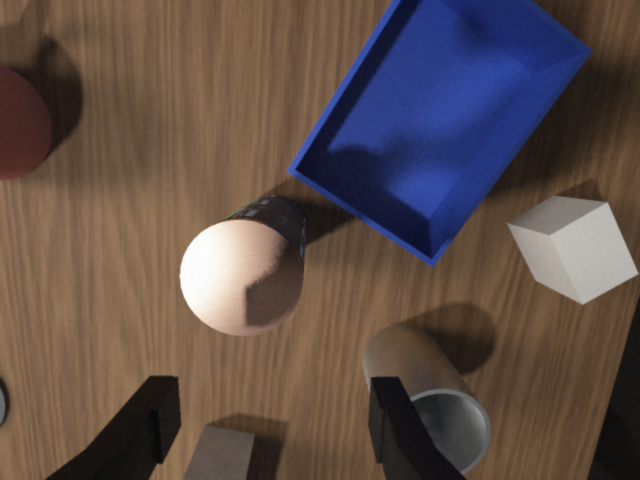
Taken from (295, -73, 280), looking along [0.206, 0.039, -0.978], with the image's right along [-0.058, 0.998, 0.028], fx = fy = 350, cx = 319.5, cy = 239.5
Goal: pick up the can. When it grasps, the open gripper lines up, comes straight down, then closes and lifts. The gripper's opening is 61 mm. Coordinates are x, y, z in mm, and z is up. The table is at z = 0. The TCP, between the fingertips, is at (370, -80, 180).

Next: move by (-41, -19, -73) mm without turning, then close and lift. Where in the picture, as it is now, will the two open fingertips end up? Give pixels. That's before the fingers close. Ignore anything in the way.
(192, 232) and (314, 234)

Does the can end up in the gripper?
Yes

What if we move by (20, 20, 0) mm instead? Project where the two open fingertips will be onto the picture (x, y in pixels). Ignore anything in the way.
(241, 455) and (421, 454)

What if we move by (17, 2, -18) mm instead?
(204, 409) and (363, 409)

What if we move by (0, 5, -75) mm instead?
(241, 308) and (355, 309)

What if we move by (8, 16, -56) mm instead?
(255, 341) and (380, 342)
